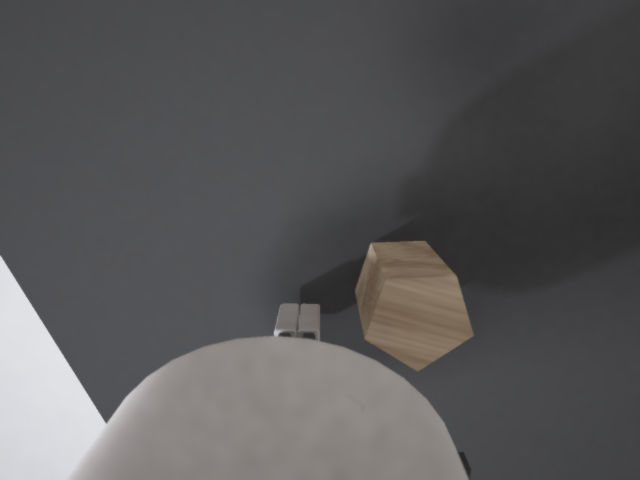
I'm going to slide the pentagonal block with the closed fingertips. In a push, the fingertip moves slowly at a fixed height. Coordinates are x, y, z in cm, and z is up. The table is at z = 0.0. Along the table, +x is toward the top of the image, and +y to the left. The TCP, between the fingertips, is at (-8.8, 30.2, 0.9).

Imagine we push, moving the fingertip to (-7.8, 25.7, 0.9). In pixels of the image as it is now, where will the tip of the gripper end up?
(400, 298)

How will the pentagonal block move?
It slides, and turns counterclockwise by about 20° (seen from above).

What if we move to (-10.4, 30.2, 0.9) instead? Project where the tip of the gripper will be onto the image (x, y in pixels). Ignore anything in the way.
(300, 348)

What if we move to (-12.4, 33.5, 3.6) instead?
(217, 428)
